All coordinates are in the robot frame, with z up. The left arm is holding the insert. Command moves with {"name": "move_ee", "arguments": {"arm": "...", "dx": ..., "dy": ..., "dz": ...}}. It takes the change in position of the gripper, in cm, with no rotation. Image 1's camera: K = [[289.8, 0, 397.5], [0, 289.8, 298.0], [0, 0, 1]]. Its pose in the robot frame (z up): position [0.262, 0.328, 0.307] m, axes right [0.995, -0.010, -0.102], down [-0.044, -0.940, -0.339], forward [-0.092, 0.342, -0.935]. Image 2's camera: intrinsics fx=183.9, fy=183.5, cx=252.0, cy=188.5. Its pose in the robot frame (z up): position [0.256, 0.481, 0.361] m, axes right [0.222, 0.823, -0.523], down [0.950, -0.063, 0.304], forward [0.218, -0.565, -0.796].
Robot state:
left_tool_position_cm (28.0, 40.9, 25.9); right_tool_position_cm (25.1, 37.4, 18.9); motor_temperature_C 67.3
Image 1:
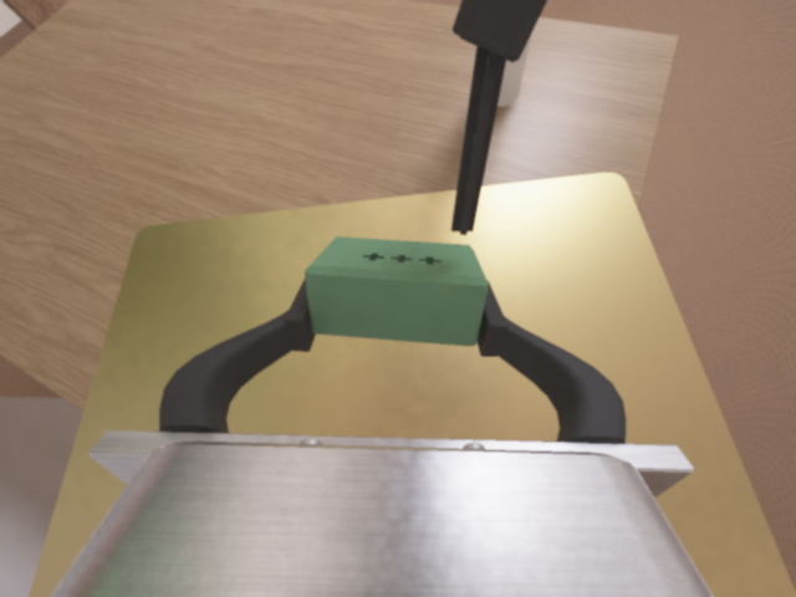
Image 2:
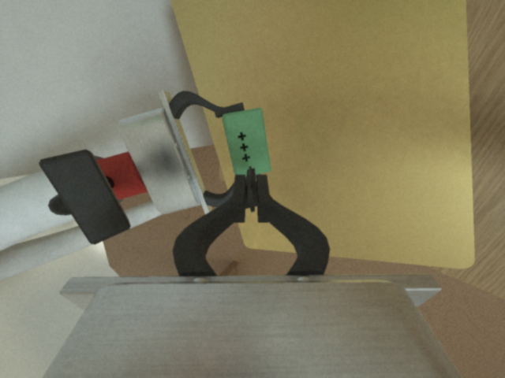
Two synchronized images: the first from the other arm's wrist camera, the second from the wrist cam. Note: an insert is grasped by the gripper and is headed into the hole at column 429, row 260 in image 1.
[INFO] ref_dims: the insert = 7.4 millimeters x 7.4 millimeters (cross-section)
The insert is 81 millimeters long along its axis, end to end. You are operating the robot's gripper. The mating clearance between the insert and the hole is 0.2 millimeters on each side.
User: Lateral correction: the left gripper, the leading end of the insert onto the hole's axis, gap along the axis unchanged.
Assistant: {"name": "move_ee", "arguments": {"arm": "left", "dx": -1.0, "dy": 0.0, "dz": 0.1}}

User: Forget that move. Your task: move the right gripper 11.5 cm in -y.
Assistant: {"name": "move_ee", "arguments": {"arm": "right", "dx": 0.0, "dy": -11.5, "dz": 0.0}}
